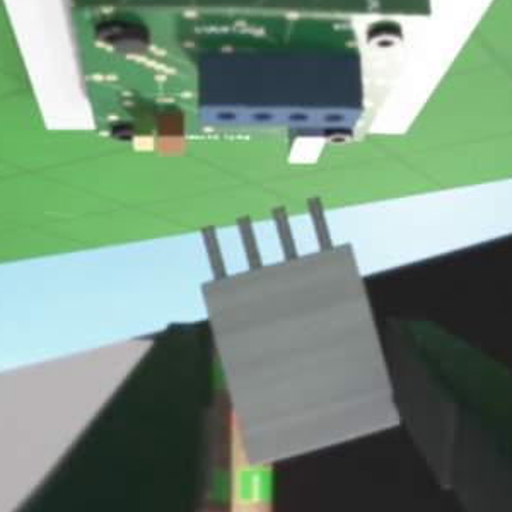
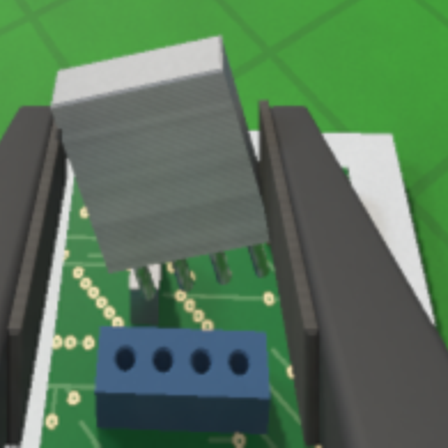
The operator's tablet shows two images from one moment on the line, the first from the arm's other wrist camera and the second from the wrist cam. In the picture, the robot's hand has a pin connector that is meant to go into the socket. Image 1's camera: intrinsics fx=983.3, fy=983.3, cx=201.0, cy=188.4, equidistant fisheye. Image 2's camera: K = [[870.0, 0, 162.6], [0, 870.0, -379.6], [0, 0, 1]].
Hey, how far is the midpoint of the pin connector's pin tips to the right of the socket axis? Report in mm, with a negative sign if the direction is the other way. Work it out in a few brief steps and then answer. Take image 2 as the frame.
Leading end at [205, 281], socket at [182, 361]
Gap along the axis ≈ 13.2 mm
Pushed straight in, it lands at [203, 342]
Its miss has a component of 20.6 px right
Scale that way ≈ 7.42 px/mm
Offset = 20.6 / 7.42 = 2.8 mm
Answer: 2.8
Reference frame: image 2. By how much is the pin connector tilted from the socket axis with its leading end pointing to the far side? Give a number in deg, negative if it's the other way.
-9
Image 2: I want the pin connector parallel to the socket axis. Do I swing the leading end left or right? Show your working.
Leading end at [205, 281]
30 mm back along its center line: [144, 91]
If it were straight, that would be at [210, 120]
The difference has a component of 67.7 px left
At about 8.34 px/mm, that's 67.7 / 8.34 = 8.1 mm
Its rear end leans asin(8.1 / 30) = 16° that way, so its leading end points right
Answer: Left
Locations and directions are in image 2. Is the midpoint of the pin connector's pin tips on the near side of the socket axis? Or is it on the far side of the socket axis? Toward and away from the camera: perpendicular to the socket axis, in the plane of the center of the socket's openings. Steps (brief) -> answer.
Image 2: leading end at [205, 281], socket at [182, 361]
Image 1: leading end at [260, 212], socket at [280, 117]
Let g be the gap along the axis, d the offset away from image 2's camera, and s the offset to the right in image 2
s ≈ 2.8 mm
In image 2 it looks 8.0 mm out along the axis: 0.45 g + 0.89 d - 0.02 s = 8.0
In image 1 it looks 13.0 mm out along the axis: 0.94 g + 0.35 d - 0.05 s = 13.0
Solving: g = 13.1 mm, d = 2.4 mm
Answer: Far side
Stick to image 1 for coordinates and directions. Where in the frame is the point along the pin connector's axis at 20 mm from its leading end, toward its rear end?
[298, 351]
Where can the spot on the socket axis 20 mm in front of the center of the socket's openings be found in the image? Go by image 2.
[183, 266]
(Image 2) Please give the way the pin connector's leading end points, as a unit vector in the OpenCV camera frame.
[0.26, 0.94, 0.22]
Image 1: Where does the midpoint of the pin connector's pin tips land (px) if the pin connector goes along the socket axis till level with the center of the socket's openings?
[258, 122]
